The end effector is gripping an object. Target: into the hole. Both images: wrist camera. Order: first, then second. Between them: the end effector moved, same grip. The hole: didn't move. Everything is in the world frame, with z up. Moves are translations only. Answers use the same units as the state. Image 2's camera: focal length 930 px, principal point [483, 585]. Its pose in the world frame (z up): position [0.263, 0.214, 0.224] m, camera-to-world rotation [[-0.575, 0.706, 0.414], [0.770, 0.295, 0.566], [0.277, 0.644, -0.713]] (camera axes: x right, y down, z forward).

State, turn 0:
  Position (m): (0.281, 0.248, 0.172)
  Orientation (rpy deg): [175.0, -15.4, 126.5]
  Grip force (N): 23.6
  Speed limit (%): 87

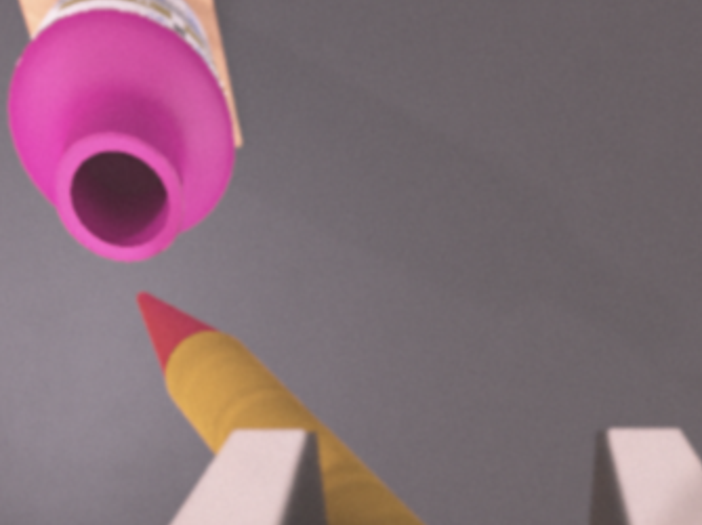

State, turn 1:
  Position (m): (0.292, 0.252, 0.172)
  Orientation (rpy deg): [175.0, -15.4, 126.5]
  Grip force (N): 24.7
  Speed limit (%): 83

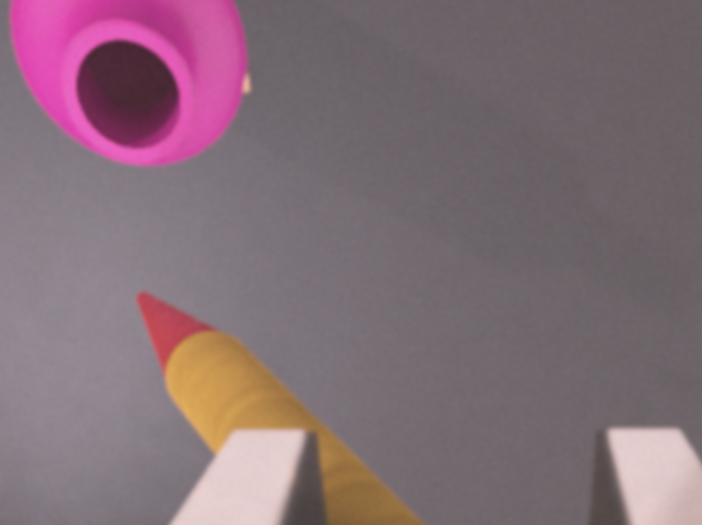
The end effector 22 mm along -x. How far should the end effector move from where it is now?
(-0.022, 0.000, 0.000)
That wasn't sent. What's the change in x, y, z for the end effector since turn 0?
(0.011, 0.004, 0.000)
